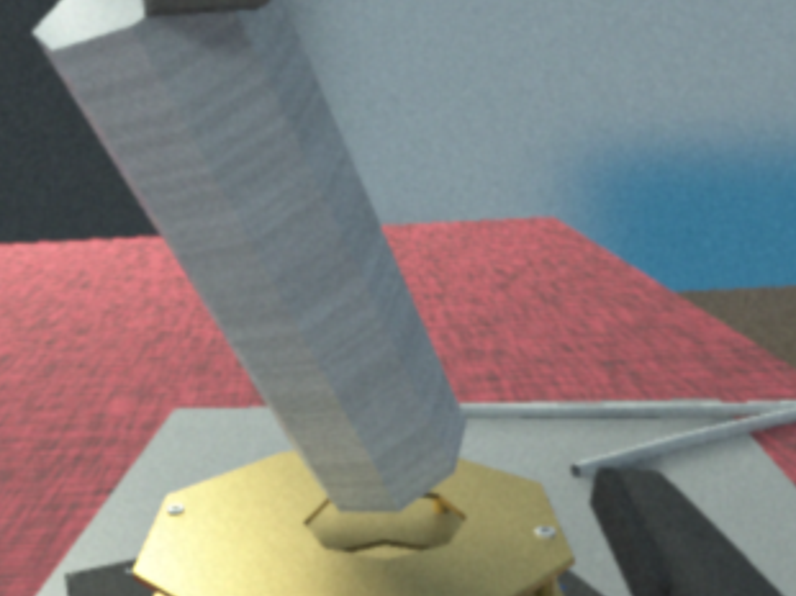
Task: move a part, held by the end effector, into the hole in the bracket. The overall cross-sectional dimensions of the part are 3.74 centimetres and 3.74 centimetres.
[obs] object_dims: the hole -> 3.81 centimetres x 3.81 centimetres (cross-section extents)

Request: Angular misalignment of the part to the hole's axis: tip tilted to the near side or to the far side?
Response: Far side
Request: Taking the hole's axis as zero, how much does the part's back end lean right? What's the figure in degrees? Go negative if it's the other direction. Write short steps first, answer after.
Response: Tip at [388, 450]
50 mm back along its center line: [307, 297]
If it were straight, that would be at [381, 245]
The difference has a component of 73.1 px left
At about 4.57 px/mm, that's 73.1 / 4.57 = 16.0 mm
Its back end leans asin(16.0 / 50) = 19° that way, so its tip points right
Final answer: -19
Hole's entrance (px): [384, 519]
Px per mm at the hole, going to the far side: 1.8
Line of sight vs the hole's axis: 64°
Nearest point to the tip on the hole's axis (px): [382, 451]
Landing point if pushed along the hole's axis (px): [390, 518]
